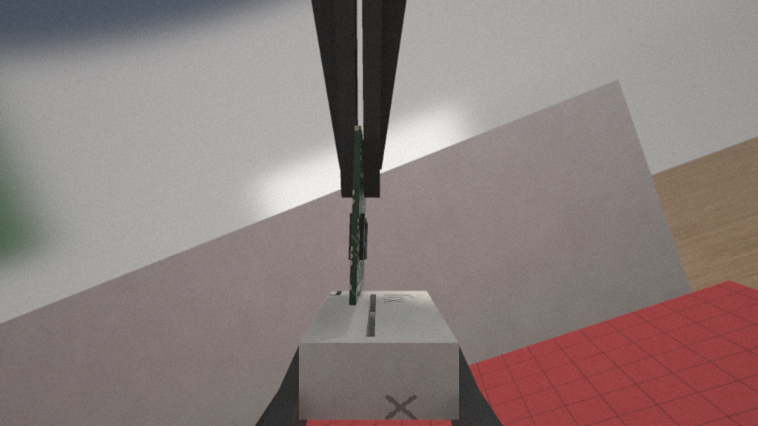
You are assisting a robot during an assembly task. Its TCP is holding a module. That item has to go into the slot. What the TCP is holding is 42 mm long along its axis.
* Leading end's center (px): [357, 295]
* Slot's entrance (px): [372, 311]
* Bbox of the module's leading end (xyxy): [349, 288, 363, 305]
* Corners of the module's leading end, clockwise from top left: [358, 288], [363, 288], [356, 305], [349, 305]
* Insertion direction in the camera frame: [0.00, 1.00, 0.00]
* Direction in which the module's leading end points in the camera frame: [-0.03, 0.99, -0.10]
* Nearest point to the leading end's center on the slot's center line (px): [372, 297]
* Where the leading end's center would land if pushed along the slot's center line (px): [357, 308]
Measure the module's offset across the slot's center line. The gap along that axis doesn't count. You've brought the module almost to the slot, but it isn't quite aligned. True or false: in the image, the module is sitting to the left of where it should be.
True
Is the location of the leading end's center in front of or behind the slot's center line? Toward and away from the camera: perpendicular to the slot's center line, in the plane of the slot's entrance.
Behind
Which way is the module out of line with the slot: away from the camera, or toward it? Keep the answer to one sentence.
It is out of line away from the camera.
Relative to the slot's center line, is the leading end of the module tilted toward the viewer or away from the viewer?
Toward
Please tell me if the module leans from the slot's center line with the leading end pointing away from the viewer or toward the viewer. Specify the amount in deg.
Toward, 6°
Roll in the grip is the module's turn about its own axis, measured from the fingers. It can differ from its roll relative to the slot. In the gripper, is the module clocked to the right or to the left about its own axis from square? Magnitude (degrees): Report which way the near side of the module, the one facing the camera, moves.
0°
